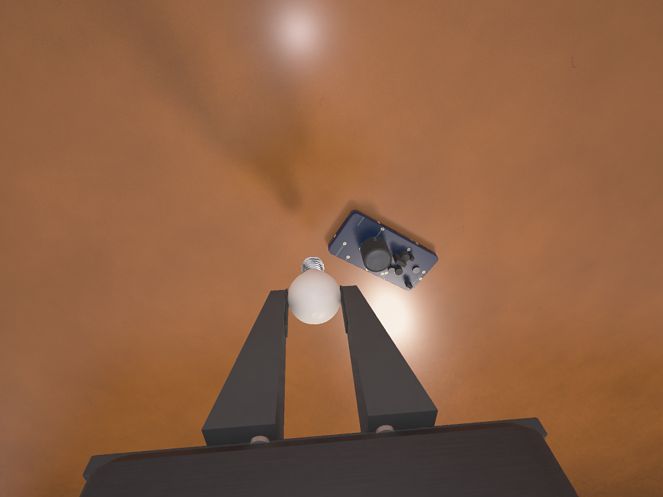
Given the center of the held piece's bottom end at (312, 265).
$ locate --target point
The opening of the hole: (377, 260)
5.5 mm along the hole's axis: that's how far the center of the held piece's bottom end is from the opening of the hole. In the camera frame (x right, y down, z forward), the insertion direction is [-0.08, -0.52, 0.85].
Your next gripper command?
Shift the held piece 35.5 mm right and 9.5 mm away from the camera. Then push it straight in.
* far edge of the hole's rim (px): (379, 270)
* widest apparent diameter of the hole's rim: 24 px
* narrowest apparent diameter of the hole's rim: 19 px
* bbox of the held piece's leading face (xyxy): [301, 256, 323, 273]
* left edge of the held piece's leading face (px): (302, 267)
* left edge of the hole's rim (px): (366, 263)
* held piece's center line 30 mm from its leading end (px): (314, 301)
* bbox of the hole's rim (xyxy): [366, 250, 389, 270]
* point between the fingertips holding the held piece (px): (314, 292)
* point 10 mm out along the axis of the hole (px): (381, 270)
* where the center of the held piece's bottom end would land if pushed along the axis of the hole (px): (312, 259)
